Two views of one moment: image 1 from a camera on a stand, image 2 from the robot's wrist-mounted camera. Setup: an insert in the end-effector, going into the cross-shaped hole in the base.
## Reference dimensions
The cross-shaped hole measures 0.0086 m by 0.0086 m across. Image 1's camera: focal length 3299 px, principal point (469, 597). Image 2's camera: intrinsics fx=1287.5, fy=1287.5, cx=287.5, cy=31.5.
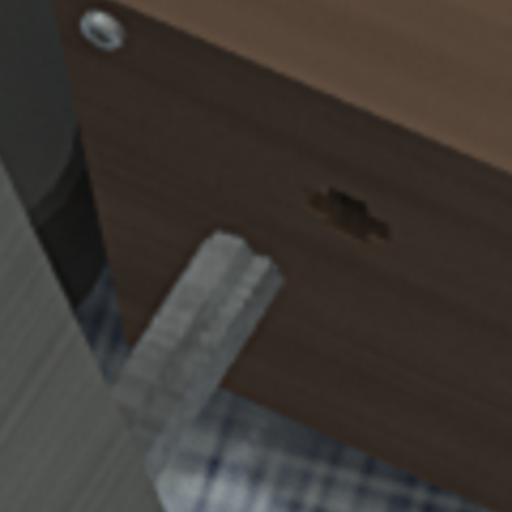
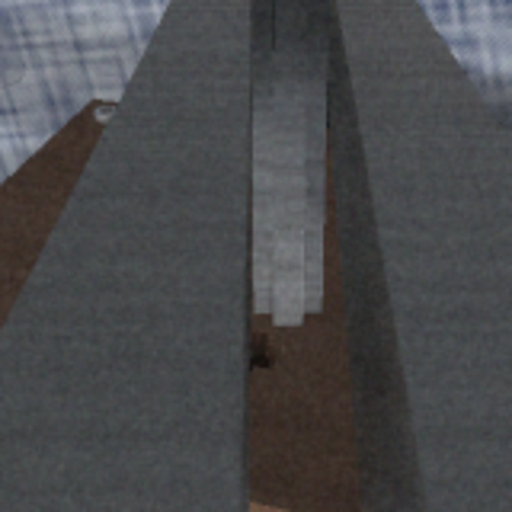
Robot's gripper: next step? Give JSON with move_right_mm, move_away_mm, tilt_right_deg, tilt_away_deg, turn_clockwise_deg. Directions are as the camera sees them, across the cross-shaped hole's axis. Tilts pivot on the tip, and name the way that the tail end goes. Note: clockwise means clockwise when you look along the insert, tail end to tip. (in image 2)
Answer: {"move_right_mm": -5.4, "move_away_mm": 3.2, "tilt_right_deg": -3, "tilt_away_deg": 1, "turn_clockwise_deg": 21}
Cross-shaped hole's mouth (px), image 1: (346, 216)
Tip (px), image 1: (247, 255)
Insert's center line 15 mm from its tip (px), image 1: (164, 384)
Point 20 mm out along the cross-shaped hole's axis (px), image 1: (248, 392)
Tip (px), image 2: (287, 307)
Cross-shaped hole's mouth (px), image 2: (244, 350)
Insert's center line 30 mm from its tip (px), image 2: (289, 72)
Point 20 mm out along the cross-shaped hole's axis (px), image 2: (233, 205)
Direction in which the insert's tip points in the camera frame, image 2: [-0.01, 0.91, 0.41]
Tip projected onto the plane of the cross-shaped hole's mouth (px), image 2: (290, 364)
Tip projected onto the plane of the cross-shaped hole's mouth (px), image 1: (287, 186)
